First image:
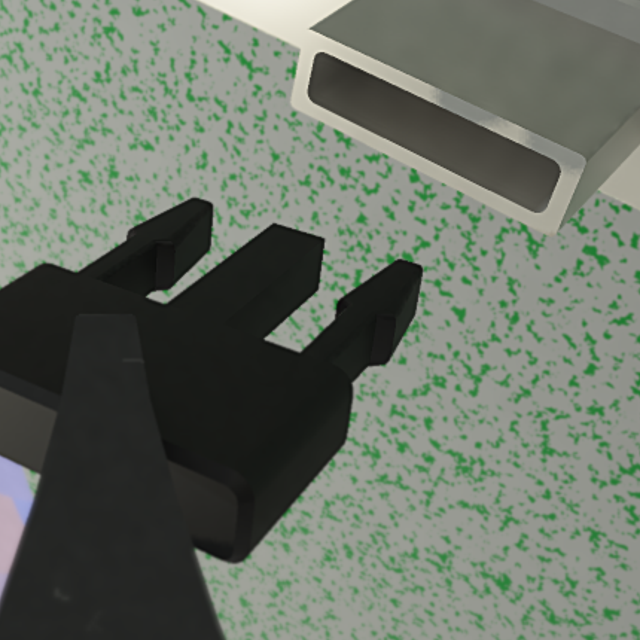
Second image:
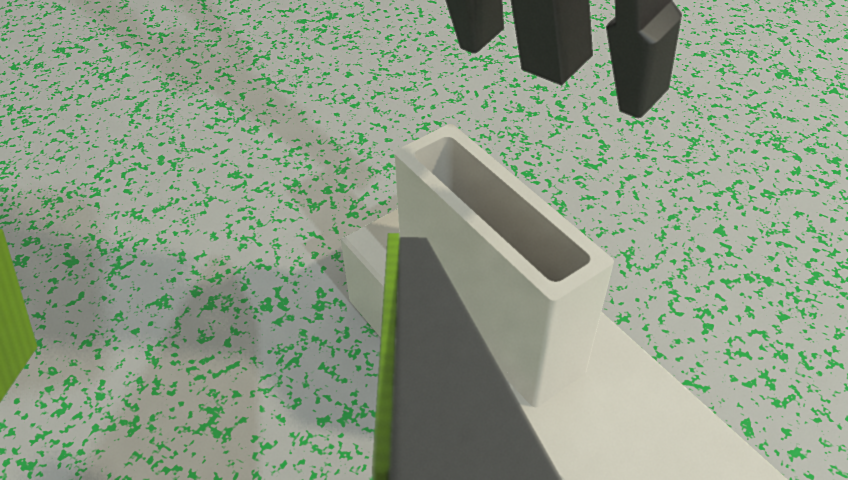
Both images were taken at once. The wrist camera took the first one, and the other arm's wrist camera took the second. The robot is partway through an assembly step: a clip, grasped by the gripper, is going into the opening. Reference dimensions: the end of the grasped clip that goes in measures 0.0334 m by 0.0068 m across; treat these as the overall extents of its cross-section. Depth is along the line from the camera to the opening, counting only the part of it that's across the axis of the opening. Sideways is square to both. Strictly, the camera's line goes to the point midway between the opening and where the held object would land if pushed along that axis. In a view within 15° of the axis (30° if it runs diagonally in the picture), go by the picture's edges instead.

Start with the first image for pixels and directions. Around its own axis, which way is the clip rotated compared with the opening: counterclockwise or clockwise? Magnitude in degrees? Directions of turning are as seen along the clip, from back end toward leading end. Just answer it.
counterclockwise, 10 degrees
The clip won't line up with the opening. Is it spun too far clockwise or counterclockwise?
It's spun 10° too far counterclockwise.
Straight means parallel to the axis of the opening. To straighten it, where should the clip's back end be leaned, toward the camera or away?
It should be leaned away from the camera.
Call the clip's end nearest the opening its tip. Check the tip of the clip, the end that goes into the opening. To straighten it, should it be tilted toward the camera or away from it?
Toward the camera
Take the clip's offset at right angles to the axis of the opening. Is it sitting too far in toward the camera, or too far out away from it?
Too far out away from it
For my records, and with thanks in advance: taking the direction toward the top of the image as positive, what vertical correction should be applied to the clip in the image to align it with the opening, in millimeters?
+1.7 mm
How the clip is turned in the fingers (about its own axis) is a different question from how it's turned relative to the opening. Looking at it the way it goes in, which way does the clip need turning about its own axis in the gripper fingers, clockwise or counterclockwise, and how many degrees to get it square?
6° clockwise
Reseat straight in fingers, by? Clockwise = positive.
+6°
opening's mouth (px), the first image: (425, 129)
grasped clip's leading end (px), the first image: (298, 254)
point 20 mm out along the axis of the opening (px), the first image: (338, 201)
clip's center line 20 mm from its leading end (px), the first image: (212, 324)
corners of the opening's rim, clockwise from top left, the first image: (316, 48), (564, 164), (543, 217), (305, 99)
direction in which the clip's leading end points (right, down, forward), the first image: [0.57, -0.39, 0.72]
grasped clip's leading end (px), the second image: (557, 65)
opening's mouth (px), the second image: (496, 203)
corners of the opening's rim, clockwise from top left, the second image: (410, 153), (448, 134), (594, 259), (554, 285)
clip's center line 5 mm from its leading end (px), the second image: (553, 35)
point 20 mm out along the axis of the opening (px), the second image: (504, 98)
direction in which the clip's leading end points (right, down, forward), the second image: [0.22, 0.62, 0.75]
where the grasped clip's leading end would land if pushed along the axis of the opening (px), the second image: (541, 189)
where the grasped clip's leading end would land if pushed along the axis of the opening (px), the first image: (398, 169)
